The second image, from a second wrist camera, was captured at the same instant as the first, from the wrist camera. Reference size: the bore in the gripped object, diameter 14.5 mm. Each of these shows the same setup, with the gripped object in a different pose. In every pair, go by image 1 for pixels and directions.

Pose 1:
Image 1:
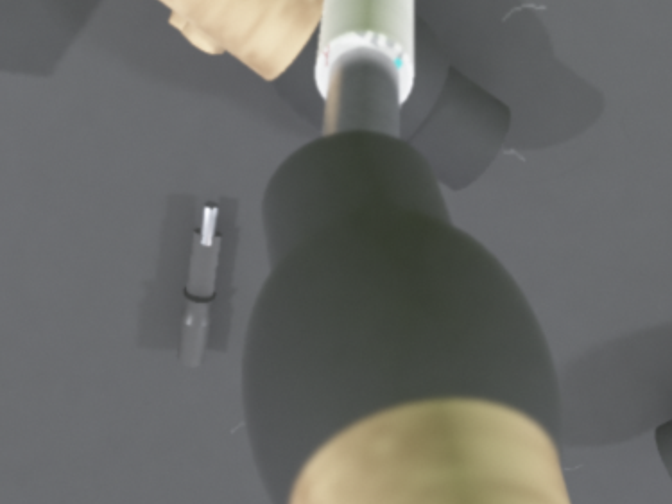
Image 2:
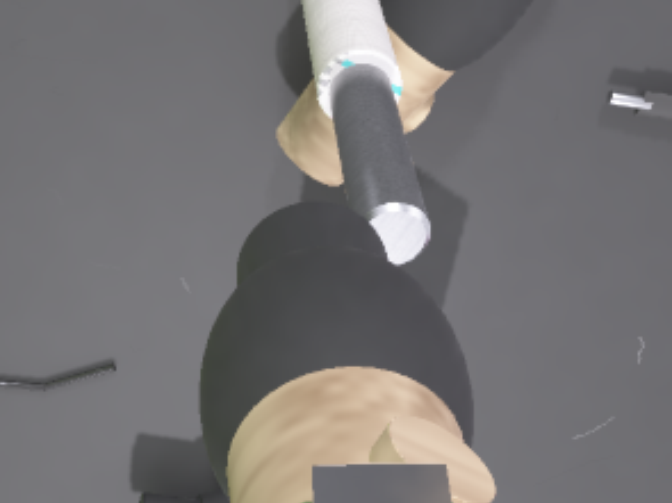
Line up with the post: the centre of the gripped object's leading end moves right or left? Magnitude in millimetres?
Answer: right, 0.9 mm
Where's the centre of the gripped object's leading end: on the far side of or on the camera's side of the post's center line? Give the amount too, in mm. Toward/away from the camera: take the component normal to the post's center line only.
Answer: camera's side, 14.6 mm
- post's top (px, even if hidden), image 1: [354, 253]
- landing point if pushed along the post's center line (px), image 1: [353, 173]

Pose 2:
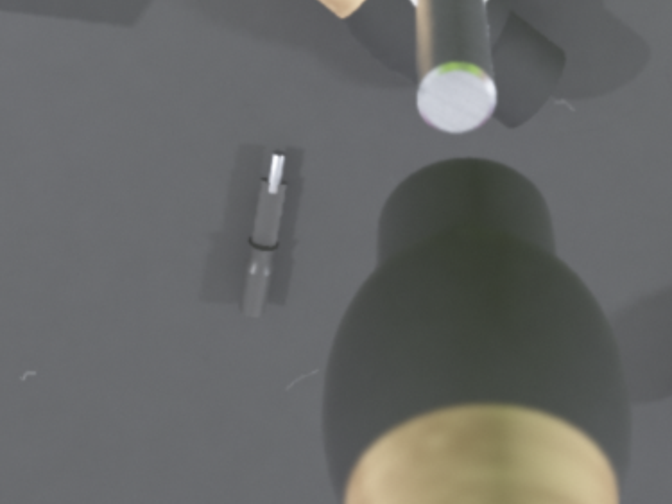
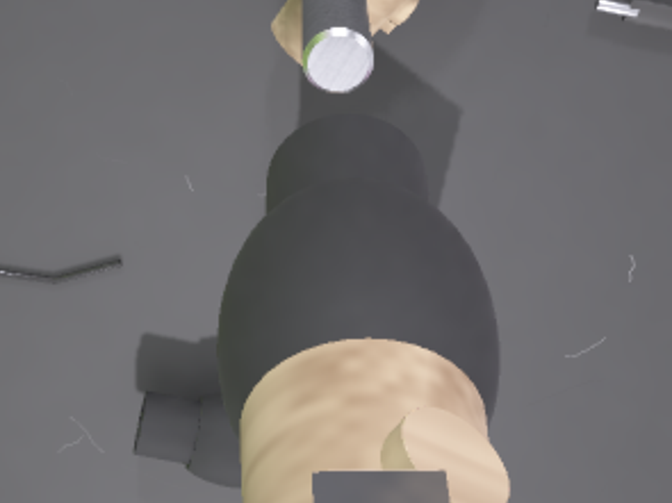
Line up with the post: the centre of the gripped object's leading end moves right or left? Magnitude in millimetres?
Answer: 0.0 mm
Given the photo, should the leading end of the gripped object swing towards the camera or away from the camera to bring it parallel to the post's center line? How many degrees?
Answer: 0°
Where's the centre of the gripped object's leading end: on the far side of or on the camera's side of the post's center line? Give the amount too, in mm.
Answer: 0.0 mm
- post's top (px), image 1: [456, 101]
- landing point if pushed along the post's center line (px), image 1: [456, 101]

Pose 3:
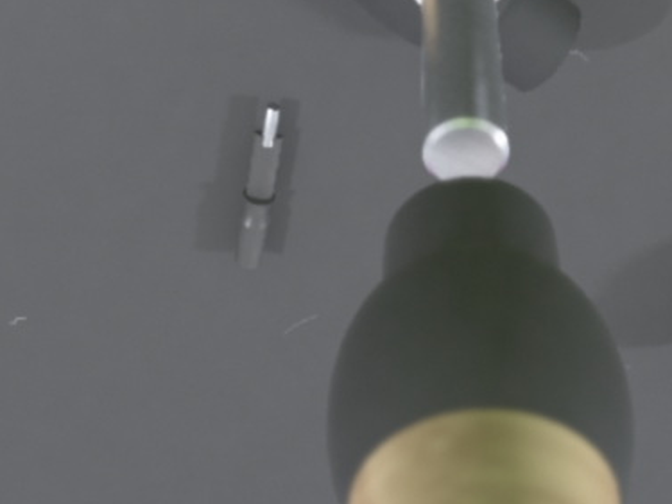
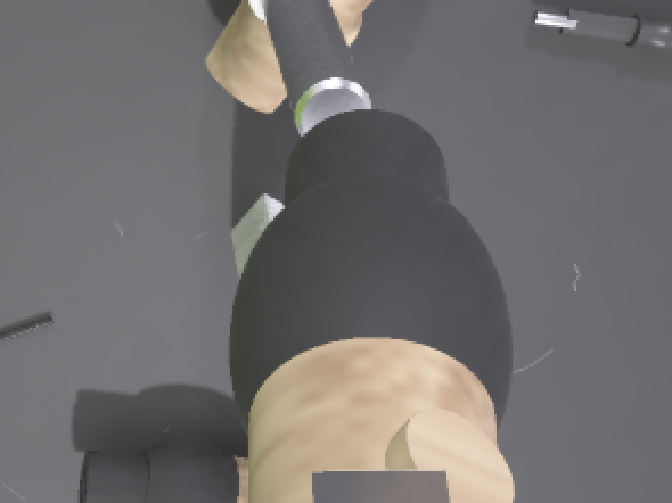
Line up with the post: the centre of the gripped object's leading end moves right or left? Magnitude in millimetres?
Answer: right, 0.1 mm
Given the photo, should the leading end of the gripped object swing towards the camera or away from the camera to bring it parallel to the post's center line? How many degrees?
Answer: towards, 10°
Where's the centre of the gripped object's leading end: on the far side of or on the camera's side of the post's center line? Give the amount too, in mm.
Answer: far side, 1.6 mm
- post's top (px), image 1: [465, 157]
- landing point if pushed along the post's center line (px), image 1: [465, 165]
